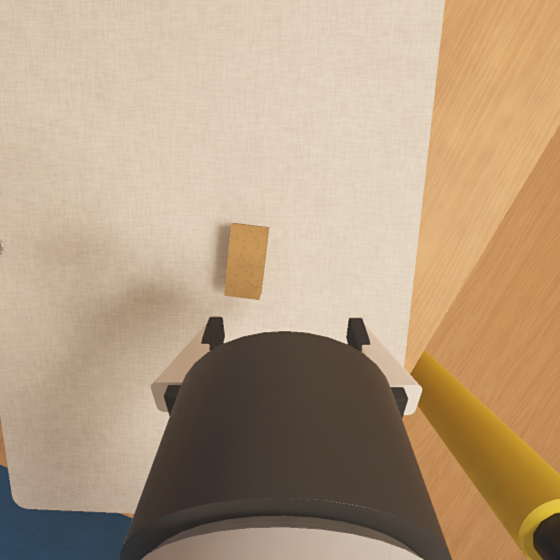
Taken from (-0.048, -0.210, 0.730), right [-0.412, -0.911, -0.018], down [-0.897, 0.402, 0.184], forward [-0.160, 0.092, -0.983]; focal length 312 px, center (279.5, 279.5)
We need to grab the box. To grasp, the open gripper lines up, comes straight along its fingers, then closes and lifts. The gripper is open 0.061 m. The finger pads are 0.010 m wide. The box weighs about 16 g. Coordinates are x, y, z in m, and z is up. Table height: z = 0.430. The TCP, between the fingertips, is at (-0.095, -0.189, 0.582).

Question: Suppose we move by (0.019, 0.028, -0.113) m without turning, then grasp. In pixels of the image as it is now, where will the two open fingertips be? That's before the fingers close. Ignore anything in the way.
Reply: (210, 276) and (282, 277)

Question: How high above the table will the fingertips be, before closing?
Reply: 0.039 m

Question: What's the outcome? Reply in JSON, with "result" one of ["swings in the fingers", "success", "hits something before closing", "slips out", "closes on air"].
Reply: {"result": "closes on air"}

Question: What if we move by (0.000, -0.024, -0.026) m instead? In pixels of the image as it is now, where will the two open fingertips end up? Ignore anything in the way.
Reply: (270, 295) and (377, 296)

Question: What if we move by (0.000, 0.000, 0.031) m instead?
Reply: (209, 352) and (362, 353)
